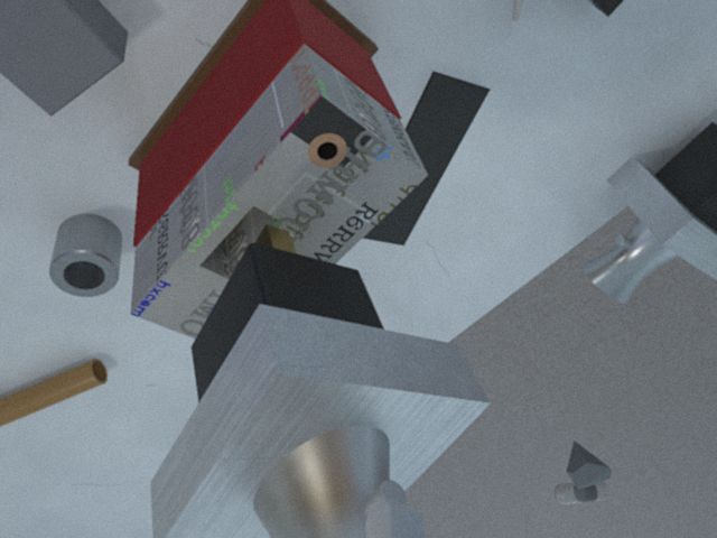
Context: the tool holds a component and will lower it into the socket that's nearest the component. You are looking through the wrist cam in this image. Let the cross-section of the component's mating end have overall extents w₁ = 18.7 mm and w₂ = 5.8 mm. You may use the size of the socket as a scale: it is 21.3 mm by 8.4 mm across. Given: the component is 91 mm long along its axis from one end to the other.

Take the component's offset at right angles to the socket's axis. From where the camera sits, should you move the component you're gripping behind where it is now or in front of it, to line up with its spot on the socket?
In front
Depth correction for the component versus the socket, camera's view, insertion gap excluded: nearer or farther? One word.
nearer
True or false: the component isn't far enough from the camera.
False
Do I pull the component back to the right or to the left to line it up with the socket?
left
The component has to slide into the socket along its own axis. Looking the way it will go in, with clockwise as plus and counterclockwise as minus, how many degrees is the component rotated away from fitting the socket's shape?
-11.5°
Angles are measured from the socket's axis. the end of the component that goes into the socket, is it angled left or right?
left
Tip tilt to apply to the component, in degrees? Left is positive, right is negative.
-4.8°
